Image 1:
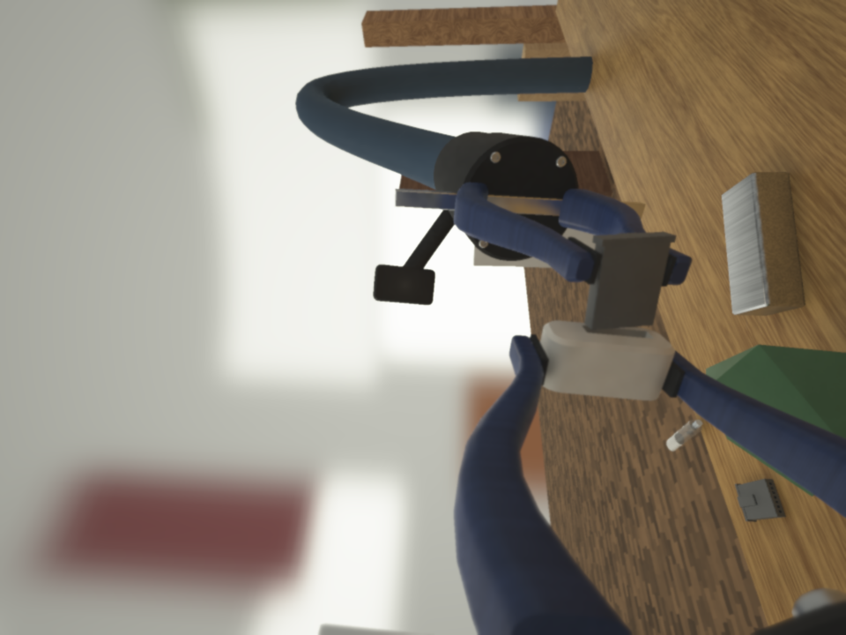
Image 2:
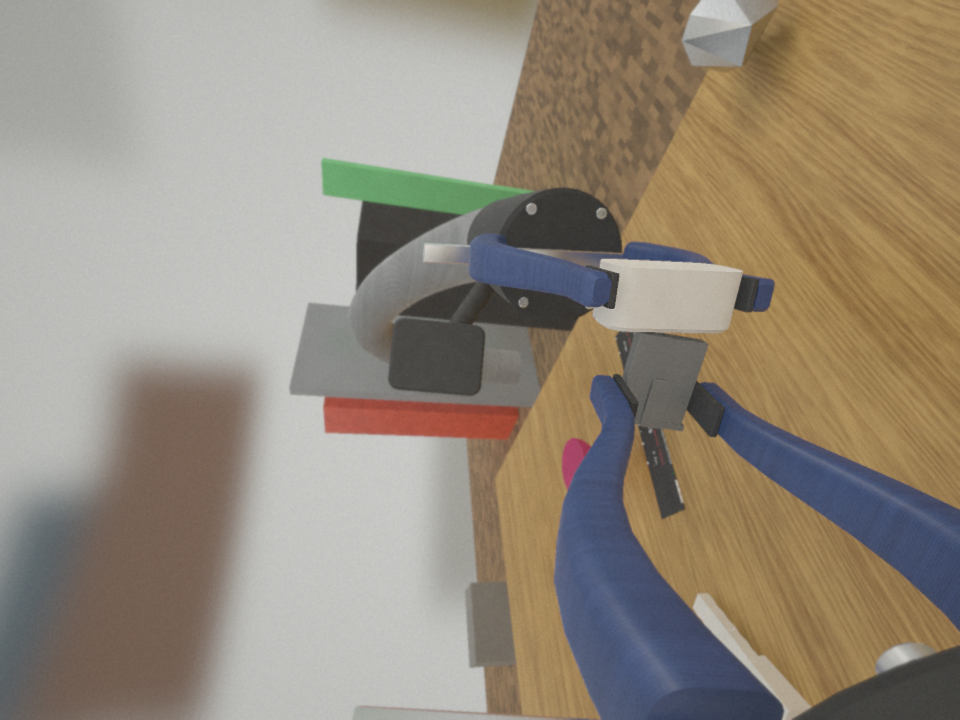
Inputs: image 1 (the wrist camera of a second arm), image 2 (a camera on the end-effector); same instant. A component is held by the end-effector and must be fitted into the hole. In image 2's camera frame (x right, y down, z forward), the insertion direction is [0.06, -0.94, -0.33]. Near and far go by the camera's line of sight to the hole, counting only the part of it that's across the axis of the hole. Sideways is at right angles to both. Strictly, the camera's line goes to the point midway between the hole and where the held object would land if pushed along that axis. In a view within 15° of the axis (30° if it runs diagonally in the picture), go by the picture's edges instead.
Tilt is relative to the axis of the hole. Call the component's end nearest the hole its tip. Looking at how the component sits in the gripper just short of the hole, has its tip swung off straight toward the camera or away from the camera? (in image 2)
Its tip has swung 3° away from the camera.
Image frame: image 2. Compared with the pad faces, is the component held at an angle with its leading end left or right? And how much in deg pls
right, 6°
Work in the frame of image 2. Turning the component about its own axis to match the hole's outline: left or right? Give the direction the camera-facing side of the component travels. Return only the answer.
right
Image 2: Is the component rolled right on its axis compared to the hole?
no
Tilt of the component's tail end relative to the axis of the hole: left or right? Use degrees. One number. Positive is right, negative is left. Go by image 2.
-5
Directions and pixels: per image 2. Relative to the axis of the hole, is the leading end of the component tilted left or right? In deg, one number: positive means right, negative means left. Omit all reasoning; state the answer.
5
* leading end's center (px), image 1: (618, 324)
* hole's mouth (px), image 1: (617, 331)
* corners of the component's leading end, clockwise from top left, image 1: (583, 323), (644, 319), (653, 325), (591, 330)
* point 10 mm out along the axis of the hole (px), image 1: (625, 302)
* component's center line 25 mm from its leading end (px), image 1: (632, 247)
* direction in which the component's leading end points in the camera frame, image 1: [0.03, 0.92, 0.40]
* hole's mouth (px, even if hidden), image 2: (674, 327)
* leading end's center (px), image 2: (672, 335)
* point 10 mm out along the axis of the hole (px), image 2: (667, 360)
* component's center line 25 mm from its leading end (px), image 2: (648, 412)
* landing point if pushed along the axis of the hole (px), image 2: (673, 327)
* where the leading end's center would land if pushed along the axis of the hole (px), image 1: (616, 331)
